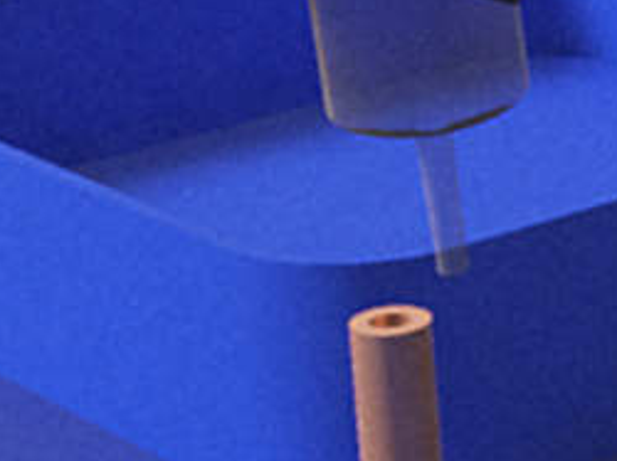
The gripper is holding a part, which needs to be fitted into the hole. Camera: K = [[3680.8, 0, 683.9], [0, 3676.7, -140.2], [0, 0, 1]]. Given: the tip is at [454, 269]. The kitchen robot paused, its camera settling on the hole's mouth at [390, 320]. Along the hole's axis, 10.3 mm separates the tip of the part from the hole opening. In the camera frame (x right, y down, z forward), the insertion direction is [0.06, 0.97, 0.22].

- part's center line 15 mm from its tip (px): [433, 131]
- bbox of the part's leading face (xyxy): [439, 261, 468, 276]
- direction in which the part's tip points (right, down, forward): [0.11, 0.93, 0.36]
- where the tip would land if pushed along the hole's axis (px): [461, 368]

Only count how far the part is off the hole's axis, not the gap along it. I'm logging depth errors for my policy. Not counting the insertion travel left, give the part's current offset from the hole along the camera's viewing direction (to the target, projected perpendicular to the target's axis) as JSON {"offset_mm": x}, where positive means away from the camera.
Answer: {"offset_mm": -15.7}

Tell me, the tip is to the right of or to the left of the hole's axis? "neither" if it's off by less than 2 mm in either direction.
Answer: right

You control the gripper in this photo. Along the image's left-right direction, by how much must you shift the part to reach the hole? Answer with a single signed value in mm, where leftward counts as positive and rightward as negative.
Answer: +6.8 mm

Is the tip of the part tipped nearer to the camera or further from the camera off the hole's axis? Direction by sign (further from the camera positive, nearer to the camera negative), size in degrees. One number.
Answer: +8.0

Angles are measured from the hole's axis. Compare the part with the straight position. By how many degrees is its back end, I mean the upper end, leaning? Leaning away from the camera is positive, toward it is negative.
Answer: -8.0°
